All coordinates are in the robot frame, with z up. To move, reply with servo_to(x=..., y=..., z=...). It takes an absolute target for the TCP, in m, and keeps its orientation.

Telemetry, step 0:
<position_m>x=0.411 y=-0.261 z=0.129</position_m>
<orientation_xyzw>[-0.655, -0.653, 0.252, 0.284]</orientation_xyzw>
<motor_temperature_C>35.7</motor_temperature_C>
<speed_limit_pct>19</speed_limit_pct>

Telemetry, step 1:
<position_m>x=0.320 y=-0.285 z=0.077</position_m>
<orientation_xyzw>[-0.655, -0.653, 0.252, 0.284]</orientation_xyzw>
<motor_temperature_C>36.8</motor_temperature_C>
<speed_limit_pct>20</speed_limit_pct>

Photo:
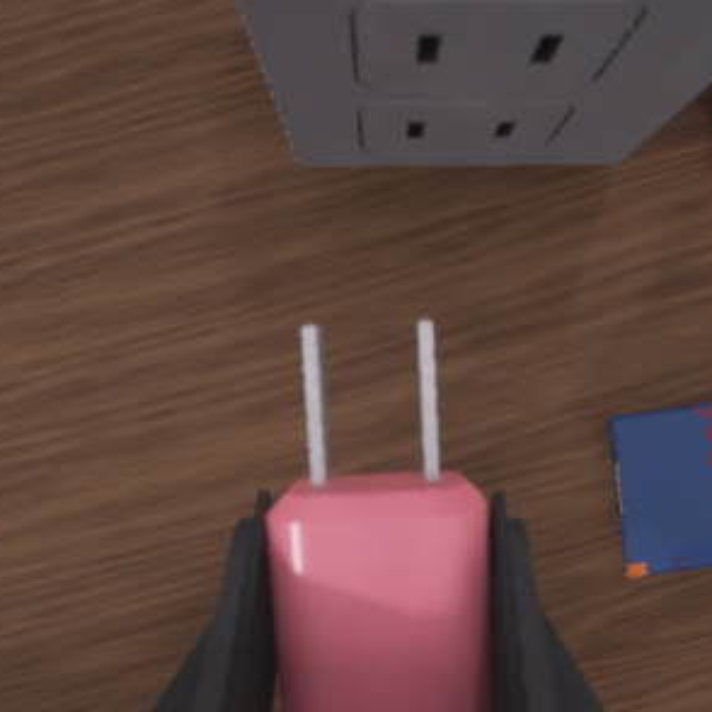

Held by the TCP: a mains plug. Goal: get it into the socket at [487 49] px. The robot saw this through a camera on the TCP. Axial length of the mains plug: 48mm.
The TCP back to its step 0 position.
servo_to(x=0.411, y=-0.261, z=0.129)
